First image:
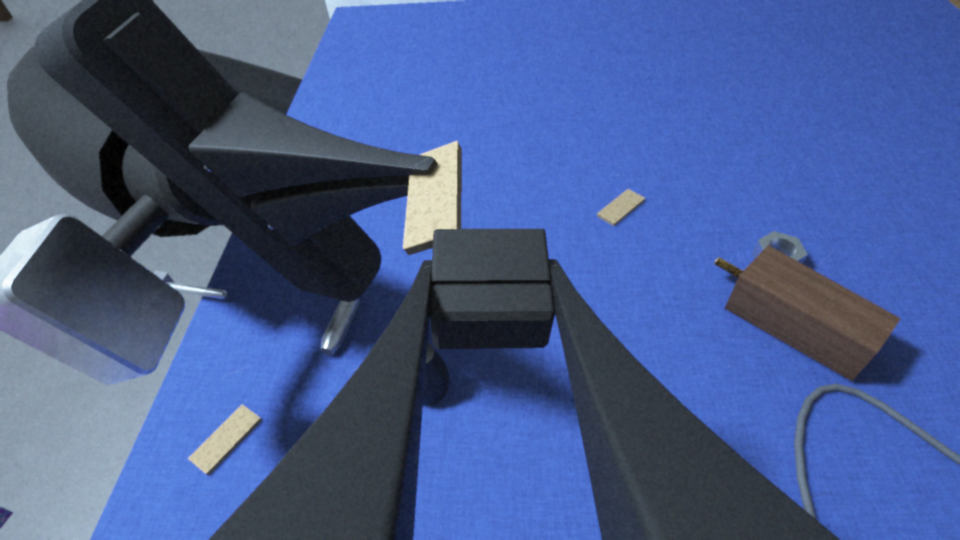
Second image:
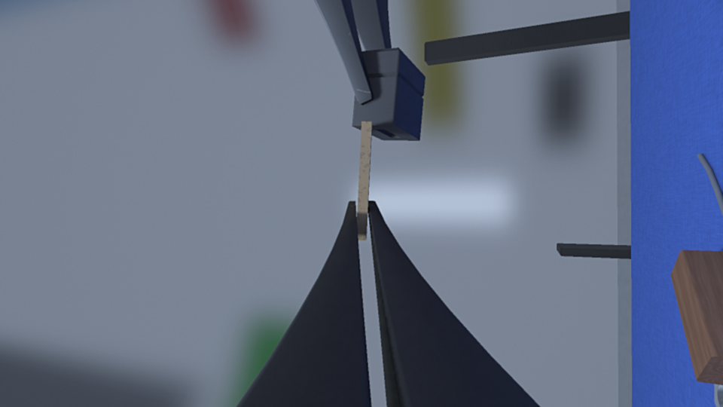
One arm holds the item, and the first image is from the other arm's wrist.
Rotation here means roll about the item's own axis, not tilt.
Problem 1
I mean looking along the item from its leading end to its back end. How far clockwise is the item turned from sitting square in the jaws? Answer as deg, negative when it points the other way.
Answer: 3.9

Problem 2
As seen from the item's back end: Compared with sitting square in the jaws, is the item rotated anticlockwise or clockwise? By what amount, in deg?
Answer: Anticlockwise, 3.9°
